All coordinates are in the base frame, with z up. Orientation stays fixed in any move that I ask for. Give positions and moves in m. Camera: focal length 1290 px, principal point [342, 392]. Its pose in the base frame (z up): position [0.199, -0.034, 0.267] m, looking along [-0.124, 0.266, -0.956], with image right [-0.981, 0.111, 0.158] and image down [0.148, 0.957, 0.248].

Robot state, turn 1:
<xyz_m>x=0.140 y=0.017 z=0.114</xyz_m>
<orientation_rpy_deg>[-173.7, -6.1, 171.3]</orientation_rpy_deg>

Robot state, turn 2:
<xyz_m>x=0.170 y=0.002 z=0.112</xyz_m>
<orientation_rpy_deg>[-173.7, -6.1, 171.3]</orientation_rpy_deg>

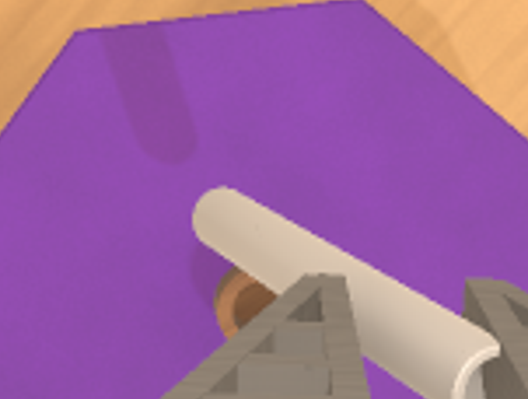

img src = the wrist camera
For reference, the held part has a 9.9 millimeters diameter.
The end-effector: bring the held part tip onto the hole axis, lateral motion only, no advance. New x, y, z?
x=0.165 y=0.020 z=0.112

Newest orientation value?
[-173.7, -6.1, 171.3]

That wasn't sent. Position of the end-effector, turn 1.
x=0.140 y=0.017 z=0.114

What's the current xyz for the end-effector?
x=0.170 y=0.002 z=0.112
